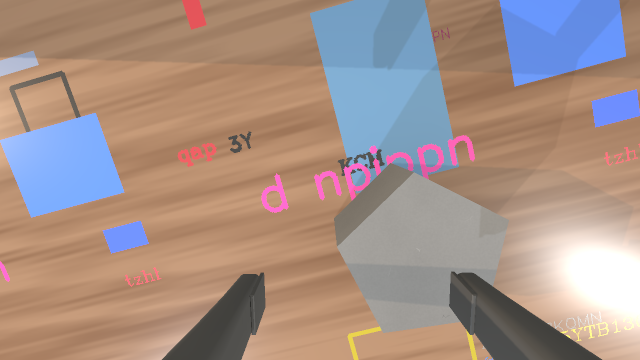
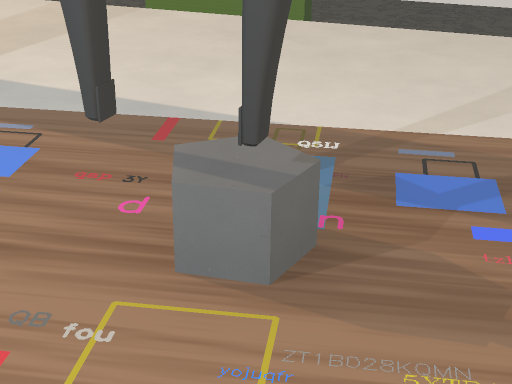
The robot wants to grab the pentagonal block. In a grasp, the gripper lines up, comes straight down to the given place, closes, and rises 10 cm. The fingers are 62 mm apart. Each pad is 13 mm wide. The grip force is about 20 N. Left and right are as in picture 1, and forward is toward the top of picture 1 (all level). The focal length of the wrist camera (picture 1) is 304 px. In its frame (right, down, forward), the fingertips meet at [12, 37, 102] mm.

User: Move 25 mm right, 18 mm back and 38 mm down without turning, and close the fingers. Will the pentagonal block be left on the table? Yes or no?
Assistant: No

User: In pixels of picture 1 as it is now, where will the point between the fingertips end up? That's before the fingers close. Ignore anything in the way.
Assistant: [401, 286]
